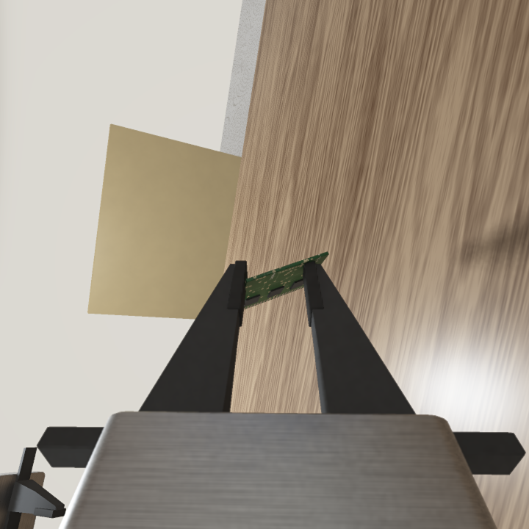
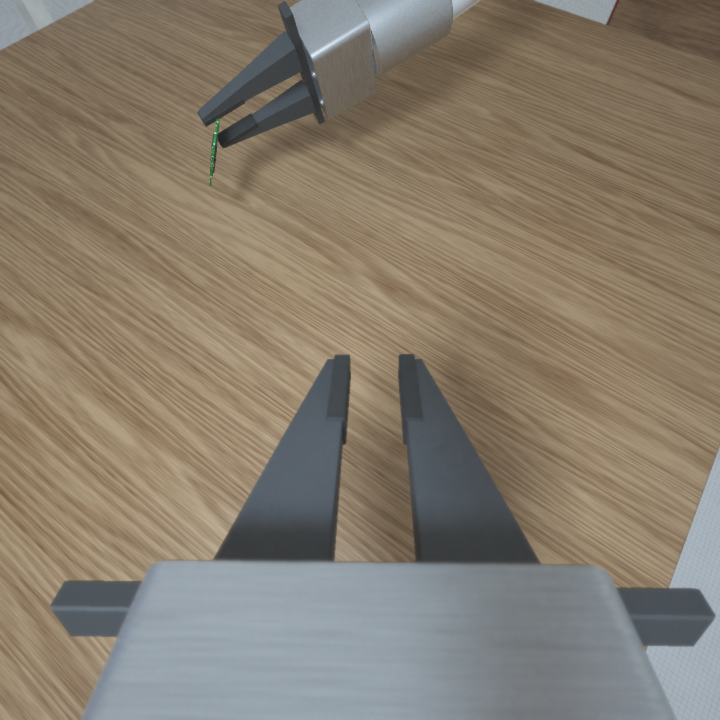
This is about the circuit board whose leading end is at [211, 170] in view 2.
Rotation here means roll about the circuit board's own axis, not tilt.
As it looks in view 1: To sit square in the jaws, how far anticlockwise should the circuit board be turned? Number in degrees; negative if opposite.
-25
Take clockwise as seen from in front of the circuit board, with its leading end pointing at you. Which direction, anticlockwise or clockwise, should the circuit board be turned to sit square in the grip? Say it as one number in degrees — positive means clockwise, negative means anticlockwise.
-25
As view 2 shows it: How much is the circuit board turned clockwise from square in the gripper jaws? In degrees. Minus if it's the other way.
25
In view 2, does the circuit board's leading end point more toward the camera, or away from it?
toward
